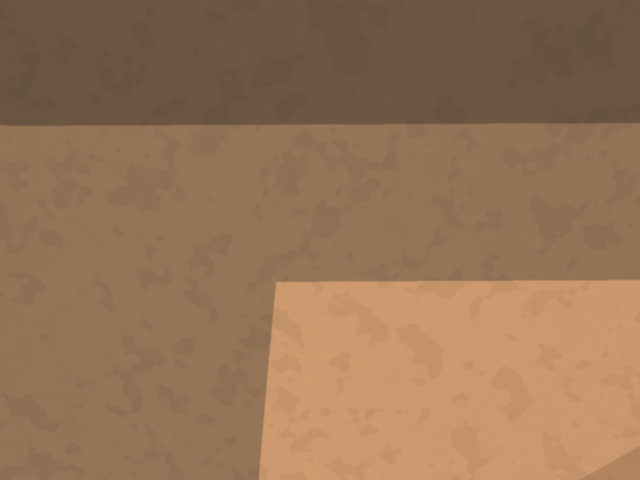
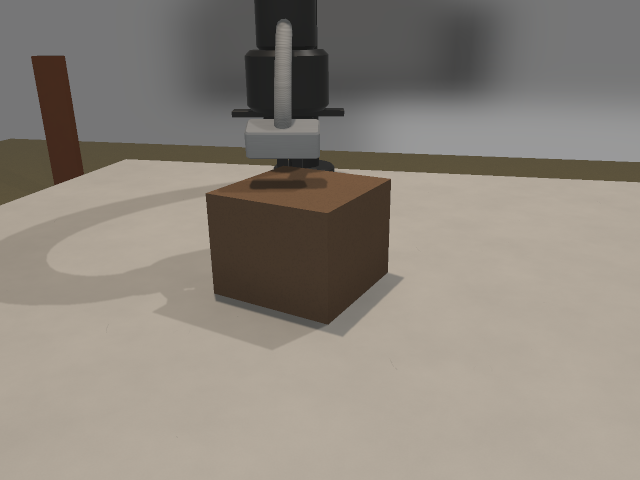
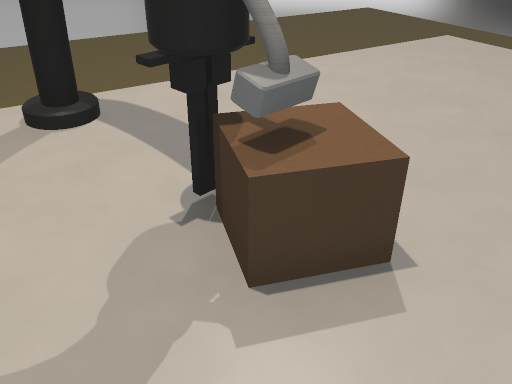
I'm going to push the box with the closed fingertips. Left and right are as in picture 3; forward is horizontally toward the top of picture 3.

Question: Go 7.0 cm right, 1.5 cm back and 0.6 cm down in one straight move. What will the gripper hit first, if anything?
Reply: The box
